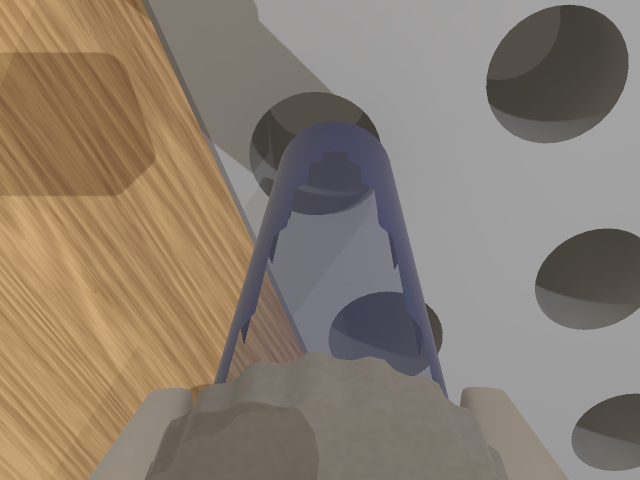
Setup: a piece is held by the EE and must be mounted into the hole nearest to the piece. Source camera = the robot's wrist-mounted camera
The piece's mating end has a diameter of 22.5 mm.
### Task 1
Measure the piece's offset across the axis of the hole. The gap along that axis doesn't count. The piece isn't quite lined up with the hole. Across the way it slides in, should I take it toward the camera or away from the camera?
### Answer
toward

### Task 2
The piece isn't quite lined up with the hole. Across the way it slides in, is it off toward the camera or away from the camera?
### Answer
away

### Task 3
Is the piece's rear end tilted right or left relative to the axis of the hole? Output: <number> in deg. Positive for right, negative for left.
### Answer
-1

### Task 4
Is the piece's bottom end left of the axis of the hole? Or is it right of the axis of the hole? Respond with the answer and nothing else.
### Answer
Right

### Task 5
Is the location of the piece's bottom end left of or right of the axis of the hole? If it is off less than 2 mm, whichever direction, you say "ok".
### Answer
Right

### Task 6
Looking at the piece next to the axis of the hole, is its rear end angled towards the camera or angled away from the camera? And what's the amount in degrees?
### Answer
8° towards

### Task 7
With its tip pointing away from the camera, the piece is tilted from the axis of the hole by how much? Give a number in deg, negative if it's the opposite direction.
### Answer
8
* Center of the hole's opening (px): (315, 156)
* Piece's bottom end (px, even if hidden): (334, 176)
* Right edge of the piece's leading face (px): (385, 175)
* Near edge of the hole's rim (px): (314, 91)
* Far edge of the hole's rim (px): (316, 215)
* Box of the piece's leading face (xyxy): [284, 125, 385, 223]
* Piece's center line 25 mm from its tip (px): (333, 219)
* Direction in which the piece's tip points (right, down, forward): [0.03, -0.37, 0.93]
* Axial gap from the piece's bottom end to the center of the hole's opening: 2.6 mm
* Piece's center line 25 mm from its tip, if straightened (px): (337, 237)
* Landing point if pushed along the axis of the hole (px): (334, 170)
